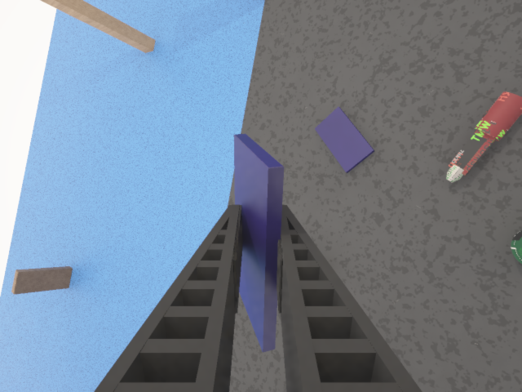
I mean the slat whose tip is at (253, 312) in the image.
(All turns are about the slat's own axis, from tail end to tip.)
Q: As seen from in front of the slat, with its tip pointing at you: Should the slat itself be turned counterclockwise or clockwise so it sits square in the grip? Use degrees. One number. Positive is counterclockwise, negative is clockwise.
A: 18
